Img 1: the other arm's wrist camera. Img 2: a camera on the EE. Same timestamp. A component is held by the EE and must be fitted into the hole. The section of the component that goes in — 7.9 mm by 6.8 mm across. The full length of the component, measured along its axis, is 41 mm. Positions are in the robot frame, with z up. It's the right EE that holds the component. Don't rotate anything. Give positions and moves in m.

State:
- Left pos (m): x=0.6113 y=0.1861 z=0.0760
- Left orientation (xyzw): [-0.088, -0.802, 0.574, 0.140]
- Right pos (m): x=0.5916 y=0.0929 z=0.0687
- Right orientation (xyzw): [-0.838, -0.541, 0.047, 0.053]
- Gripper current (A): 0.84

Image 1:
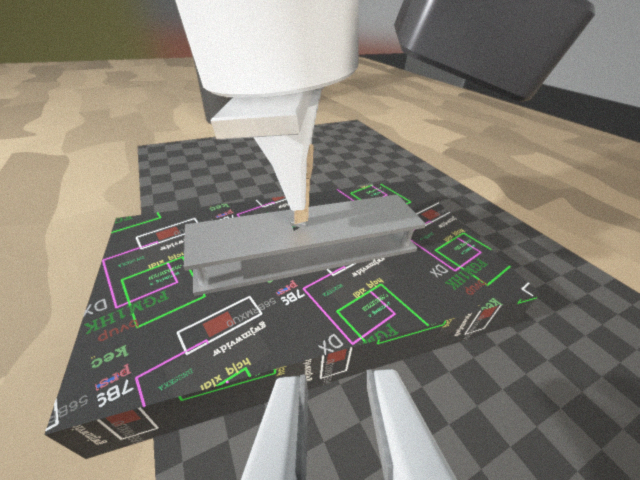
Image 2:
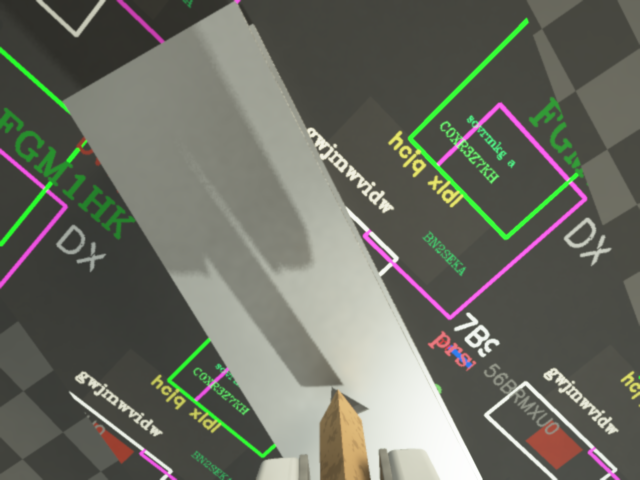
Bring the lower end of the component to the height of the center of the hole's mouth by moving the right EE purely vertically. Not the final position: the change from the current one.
x=0.0000 y=0.0000 z=-0.0032
